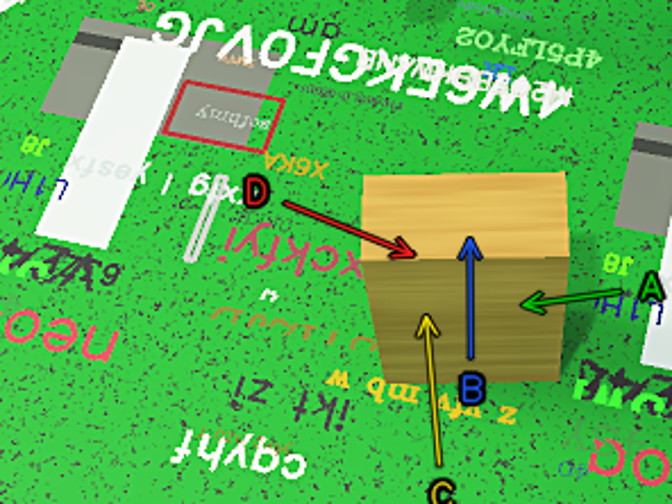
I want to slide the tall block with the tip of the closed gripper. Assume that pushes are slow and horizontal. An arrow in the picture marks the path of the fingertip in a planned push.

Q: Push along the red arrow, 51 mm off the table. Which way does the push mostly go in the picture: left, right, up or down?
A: right

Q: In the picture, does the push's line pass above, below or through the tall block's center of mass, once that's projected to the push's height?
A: Through it

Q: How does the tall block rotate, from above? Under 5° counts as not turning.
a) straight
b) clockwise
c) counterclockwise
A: a
